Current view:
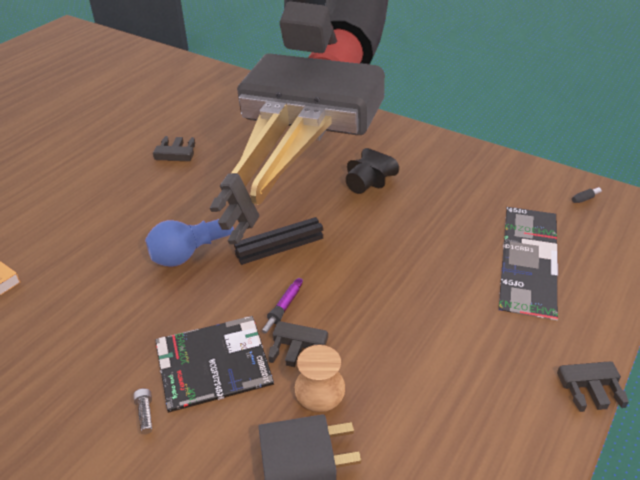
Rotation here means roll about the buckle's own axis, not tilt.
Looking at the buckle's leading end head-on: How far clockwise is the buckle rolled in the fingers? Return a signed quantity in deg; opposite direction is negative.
-17
